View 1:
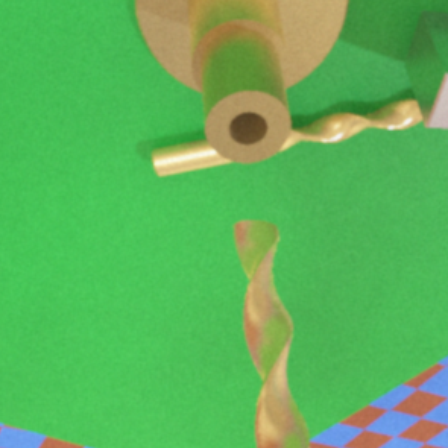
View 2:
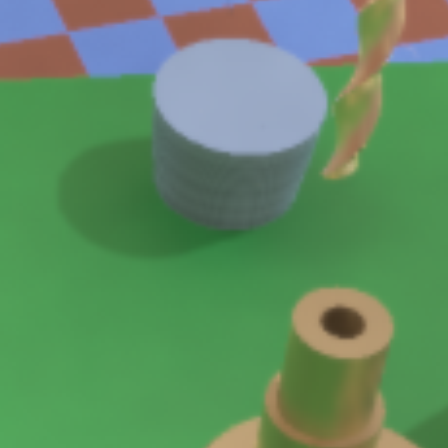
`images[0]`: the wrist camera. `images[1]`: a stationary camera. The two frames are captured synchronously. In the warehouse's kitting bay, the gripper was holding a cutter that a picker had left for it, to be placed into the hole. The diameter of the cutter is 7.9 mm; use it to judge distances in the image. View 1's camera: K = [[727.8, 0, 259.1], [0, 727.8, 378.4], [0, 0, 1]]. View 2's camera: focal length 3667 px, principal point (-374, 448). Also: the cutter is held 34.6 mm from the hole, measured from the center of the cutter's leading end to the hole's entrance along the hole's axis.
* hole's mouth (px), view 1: (248, 128)
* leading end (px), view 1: (255, 227)
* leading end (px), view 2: (340, 169)
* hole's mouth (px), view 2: (342, 322)
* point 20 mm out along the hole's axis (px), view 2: (360, 242)
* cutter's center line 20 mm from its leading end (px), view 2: (363, 84)
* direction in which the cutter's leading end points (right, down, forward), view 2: [-0.04, 0.66, 0.75]
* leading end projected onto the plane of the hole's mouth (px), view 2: (311, 309)
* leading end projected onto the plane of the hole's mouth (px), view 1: (240, 103)
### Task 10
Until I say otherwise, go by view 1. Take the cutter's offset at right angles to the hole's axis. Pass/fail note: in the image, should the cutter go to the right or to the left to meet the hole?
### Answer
To the right
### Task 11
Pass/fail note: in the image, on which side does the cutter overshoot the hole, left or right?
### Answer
Left
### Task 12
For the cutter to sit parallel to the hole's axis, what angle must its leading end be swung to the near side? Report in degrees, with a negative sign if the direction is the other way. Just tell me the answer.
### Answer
-2
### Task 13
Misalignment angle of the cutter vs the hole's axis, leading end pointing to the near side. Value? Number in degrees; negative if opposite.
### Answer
2
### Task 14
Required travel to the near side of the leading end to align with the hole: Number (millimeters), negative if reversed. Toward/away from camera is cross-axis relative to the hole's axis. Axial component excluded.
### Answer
-6.2
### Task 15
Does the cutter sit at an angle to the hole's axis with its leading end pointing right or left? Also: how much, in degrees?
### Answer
0°
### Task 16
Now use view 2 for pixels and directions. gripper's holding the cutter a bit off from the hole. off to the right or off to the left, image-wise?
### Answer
to the left
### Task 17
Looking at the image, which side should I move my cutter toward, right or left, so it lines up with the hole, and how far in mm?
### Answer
Right, 6.0 mm
